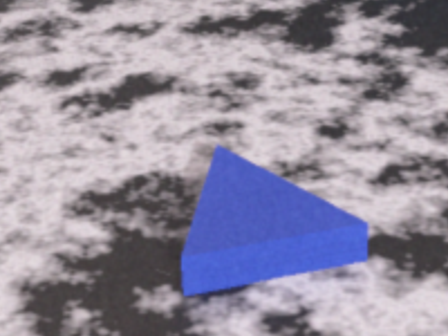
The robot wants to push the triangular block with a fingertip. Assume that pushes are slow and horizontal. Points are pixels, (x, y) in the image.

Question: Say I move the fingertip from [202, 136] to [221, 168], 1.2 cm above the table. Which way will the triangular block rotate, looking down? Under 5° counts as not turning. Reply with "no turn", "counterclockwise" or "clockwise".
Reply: no turn

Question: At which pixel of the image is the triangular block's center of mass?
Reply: [254, 223]

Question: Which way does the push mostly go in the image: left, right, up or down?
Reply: down
